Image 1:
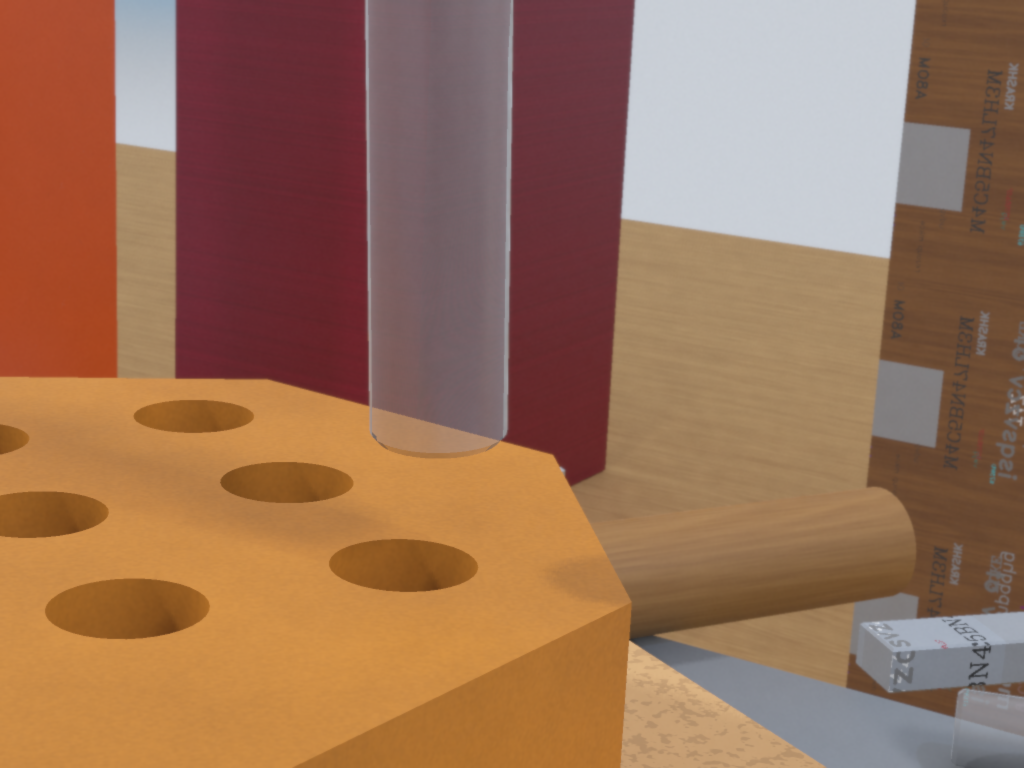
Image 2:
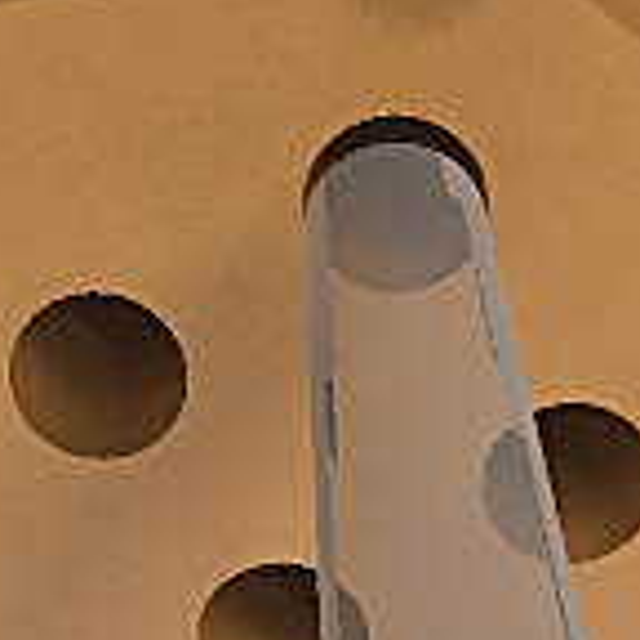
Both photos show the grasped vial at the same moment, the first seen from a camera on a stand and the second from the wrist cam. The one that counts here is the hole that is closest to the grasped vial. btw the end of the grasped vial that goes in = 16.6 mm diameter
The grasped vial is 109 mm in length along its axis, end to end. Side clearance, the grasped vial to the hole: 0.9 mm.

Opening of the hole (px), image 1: (403, 564)
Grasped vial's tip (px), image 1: (438, 437)
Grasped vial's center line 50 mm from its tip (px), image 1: (439, 18)
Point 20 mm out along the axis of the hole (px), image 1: (409, 408)
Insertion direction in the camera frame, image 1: [-0.05, 0.97, 0.26]
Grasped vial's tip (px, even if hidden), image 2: (394, 225)
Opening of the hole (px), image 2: (395, 205)
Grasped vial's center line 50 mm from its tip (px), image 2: (429, 480)
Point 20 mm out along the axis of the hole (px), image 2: (394, 277)
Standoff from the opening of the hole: 1.65 cm
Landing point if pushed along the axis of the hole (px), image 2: (395, 169)
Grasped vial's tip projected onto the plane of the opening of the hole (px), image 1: (433, 565)
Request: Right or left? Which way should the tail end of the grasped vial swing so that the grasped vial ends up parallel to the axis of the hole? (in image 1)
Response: Right
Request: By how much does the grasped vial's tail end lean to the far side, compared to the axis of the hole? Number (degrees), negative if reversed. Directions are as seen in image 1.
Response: -3
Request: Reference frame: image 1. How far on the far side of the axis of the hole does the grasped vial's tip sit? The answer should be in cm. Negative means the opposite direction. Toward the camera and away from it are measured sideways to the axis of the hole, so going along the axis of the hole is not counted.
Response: -0.01
